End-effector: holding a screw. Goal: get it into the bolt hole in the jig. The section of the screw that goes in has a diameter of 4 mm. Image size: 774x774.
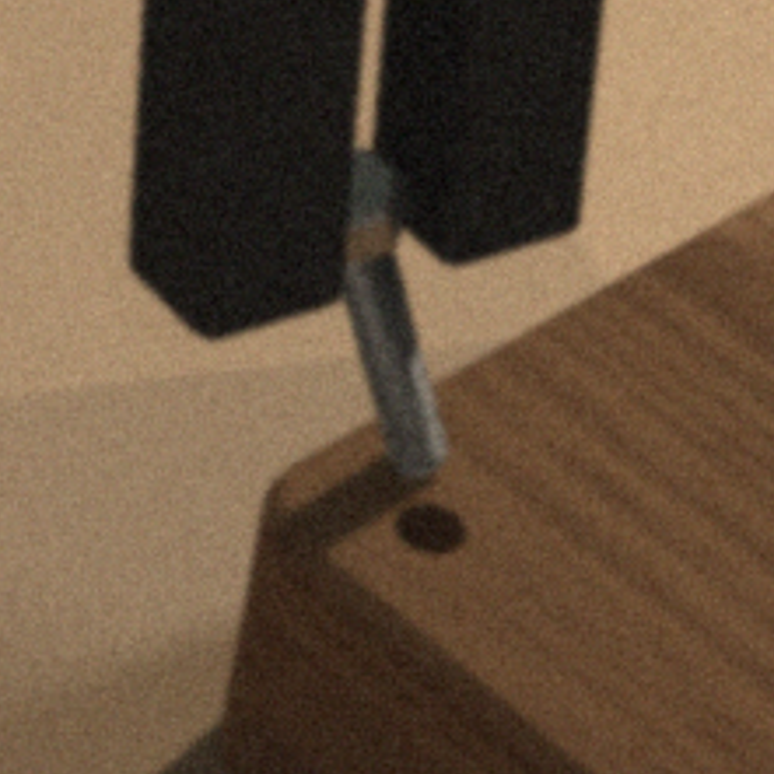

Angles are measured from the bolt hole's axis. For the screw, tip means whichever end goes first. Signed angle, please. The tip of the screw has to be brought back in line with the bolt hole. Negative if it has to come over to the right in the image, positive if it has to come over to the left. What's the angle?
16°
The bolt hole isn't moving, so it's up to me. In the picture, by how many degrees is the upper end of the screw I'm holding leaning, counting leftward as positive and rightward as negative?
16°
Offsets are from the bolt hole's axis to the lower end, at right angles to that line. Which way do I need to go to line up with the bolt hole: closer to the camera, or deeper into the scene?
Closer to the camera.
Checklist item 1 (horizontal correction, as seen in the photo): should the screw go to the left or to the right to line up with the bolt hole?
Right
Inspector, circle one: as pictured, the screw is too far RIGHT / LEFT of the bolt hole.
Left
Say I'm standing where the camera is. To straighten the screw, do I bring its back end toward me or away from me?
Away
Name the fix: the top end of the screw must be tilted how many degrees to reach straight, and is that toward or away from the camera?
13 degrees away from the camera
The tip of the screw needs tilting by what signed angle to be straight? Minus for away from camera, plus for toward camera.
+13°
